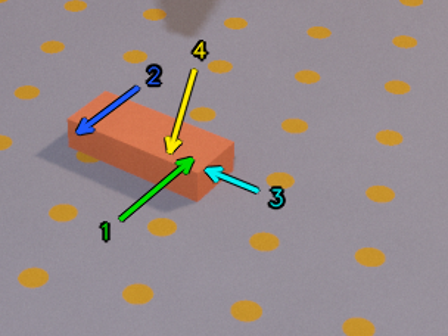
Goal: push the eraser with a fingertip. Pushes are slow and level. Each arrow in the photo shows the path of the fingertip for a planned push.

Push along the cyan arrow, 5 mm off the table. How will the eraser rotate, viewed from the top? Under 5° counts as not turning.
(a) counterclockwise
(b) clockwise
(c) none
c
